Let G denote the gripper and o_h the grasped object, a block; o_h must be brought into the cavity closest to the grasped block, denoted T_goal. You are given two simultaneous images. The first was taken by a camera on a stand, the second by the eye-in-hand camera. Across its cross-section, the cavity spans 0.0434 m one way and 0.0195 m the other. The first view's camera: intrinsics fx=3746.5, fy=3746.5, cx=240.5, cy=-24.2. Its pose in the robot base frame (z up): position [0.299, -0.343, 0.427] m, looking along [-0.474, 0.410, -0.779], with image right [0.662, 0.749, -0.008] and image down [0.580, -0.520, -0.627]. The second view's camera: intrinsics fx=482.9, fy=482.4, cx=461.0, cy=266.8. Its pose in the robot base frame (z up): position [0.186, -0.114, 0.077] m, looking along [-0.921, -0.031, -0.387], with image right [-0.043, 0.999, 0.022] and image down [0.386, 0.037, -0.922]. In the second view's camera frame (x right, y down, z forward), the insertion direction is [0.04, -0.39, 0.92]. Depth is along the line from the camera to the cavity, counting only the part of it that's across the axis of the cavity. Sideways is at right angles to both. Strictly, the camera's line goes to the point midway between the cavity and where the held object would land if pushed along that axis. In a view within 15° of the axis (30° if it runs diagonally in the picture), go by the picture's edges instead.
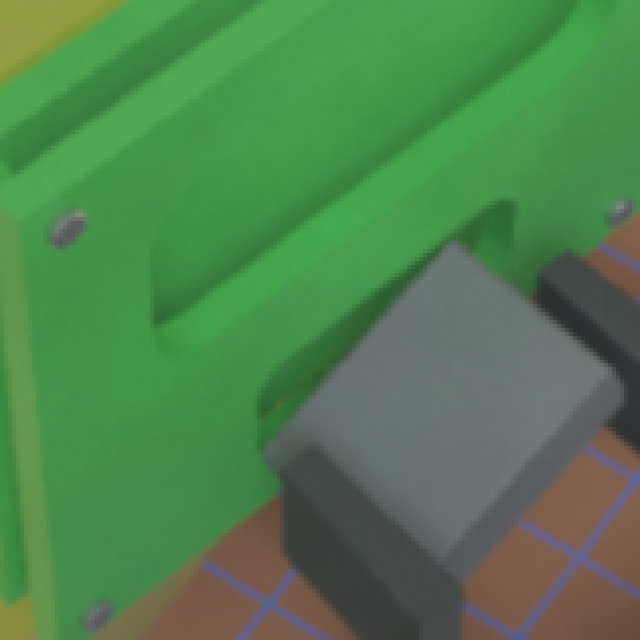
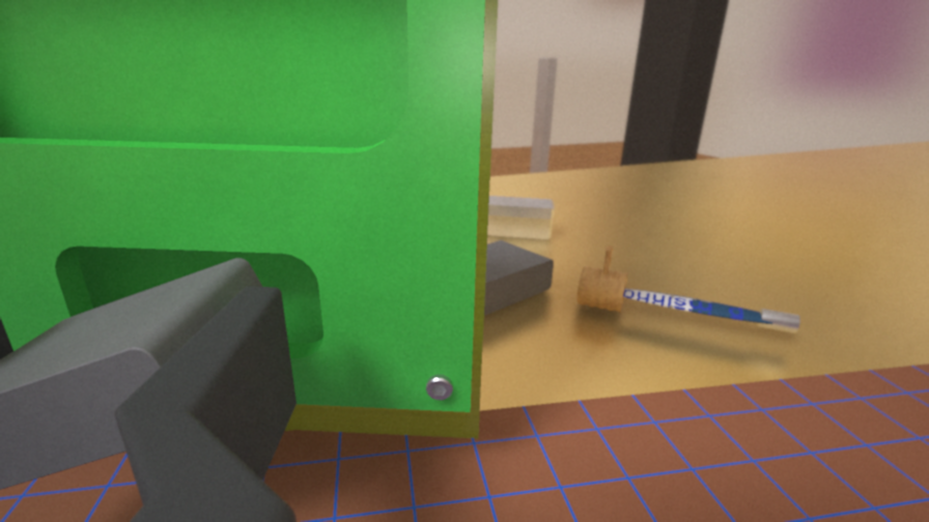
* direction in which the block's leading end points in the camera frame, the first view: [-0.69, -0.56, 0.46]
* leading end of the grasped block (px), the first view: [367, 360]

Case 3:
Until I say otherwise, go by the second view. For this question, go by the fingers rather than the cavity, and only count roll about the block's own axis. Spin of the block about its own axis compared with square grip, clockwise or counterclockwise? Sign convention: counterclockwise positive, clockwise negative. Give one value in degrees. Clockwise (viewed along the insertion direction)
21.0
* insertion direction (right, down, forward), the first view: [-0.66, -0.58, 0.47]
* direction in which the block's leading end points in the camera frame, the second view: [0.00, -0.39, 0.92]
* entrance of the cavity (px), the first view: [387, 325]
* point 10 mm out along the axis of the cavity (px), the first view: [443, 376]
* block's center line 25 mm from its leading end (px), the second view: [49, 423]
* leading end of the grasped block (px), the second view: [168, 320]
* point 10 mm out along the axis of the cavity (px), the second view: [153, 335]
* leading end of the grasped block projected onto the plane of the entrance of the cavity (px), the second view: [171, 318]

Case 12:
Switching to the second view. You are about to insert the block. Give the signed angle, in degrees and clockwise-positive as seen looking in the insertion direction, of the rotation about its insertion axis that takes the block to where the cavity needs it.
+21.0°

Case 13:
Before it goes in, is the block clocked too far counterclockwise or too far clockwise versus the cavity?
counterclockwise
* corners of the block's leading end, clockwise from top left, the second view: [55, 322], [245, 254], [281, 318], [99, 379]
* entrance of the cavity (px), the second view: [191, 304]

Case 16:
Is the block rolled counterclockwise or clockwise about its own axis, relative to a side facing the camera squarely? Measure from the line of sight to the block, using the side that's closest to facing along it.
clockwise
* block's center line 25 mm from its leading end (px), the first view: [513, 486]

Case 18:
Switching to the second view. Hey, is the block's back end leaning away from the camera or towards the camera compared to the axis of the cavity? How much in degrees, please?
towards, 1.7°

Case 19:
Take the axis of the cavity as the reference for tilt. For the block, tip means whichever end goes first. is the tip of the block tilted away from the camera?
yes
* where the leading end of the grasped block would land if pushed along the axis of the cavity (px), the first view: [362, 356]

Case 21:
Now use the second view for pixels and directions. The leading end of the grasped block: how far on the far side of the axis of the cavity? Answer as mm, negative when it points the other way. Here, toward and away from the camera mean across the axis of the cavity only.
4.9
